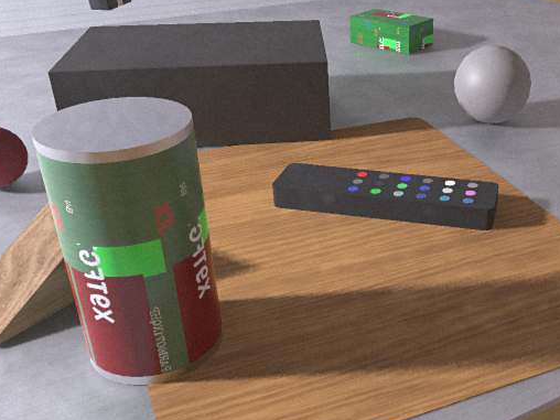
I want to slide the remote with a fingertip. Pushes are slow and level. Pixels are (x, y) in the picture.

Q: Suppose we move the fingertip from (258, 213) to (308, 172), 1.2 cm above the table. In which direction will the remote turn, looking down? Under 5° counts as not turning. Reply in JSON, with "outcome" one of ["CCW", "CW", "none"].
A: {"outcome": "CW"}
